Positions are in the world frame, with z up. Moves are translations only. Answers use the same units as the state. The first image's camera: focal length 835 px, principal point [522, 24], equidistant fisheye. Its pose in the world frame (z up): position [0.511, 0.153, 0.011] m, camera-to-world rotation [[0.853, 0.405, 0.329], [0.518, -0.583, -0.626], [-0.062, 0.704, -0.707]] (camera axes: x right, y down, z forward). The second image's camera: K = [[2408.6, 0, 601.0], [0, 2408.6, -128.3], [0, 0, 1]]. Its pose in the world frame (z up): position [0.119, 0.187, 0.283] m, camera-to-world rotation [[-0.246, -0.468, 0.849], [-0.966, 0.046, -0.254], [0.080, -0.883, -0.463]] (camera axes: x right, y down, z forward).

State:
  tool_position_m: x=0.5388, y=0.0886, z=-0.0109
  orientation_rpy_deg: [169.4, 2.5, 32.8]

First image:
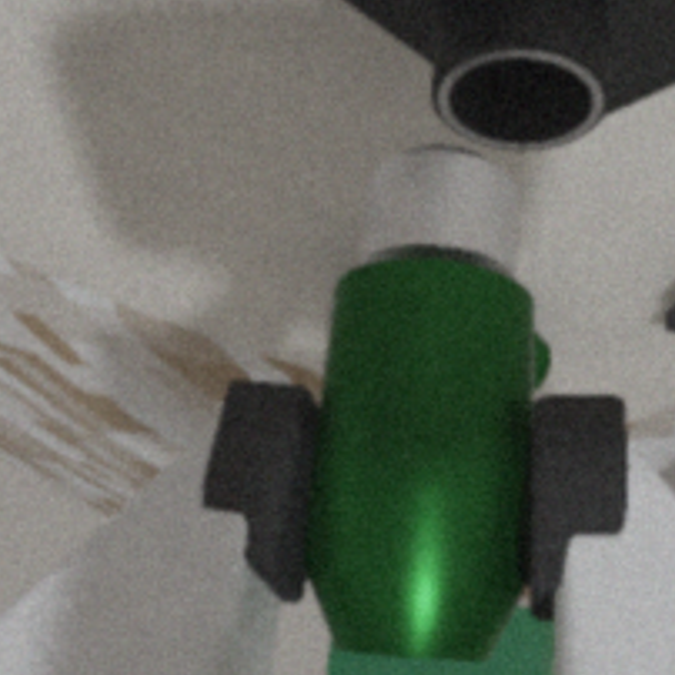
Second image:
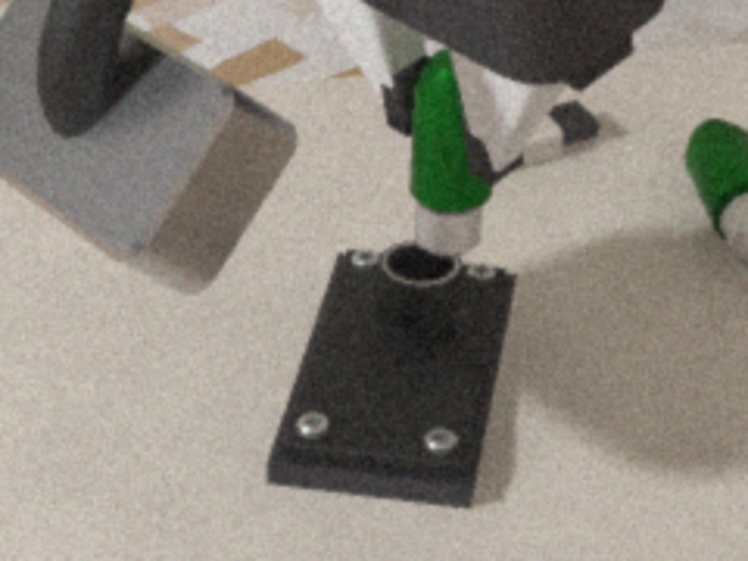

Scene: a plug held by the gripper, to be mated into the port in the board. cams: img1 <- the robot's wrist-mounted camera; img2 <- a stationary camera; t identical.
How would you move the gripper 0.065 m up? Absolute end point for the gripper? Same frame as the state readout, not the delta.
x=0.5388, y=0.0886, z=0.0541
